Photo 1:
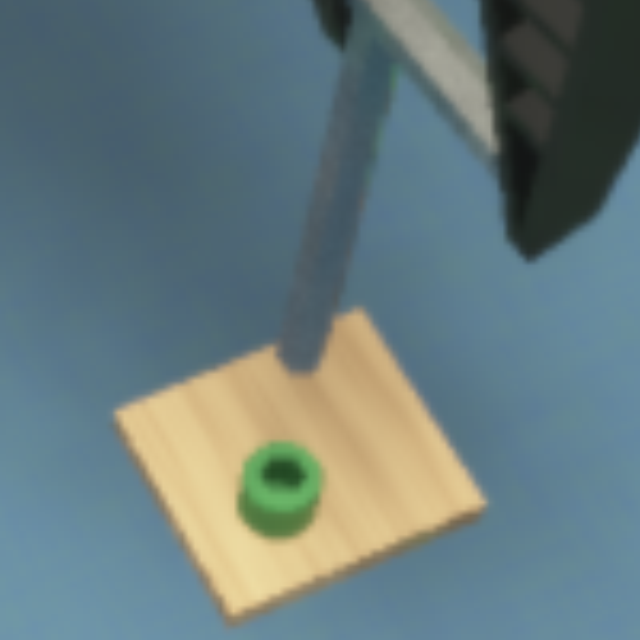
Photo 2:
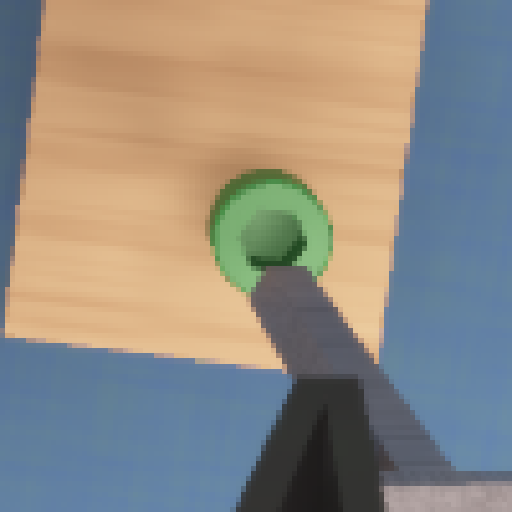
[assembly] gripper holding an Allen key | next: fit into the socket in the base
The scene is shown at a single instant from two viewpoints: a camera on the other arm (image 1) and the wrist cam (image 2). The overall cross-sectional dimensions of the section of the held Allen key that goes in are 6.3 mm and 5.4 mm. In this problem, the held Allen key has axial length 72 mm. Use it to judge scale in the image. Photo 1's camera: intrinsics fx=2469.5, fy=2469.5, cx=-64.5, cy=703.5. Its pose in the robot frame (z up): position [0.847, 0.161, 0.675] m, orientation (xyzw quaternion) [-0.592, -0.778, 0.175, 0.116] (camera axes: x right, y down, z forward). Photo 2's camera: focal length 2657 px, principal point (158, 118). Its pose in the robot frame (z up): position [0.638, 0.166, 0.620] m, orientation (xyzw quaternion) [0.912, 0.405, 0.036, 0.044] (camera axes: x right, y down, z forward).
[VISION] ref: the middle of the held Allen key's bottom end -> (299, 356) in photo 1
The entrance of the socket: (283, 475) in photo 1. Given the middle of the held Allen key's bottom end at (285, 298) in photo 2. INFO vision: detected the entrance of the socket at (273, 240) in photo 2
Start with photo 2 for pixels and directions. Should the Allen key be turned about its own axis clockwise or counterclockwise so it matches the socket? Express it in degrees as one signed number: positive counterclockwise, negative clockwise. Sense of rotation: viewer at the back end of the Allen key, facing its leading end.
-7
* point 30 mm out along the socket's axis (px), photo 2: (300, 299)
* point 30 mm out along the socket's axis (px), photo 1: (307, 355)
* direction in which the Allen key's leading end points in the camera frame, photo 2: [-0.07, -0.11, 0.99]
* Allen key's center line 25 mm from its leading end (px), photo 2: (325, 361)

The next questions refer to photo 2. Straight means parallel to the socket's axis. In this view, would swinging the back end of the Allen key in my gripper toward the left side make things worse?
No

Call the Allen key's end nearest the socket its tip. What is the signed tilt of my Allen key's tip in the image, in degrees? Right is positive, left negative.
-2°

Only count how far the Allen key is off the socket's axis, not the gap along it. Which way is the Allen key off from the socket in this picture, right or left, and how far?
Left, 1 mm

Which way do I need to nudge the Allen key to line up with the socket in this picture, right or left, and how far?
Right, 1 mm
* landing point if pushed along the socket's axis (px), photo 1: (277, 469)
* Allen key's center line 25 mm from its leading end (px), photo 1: (326, 245)
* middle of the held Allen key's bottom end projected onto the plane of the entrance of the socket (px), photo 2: (260, 242)
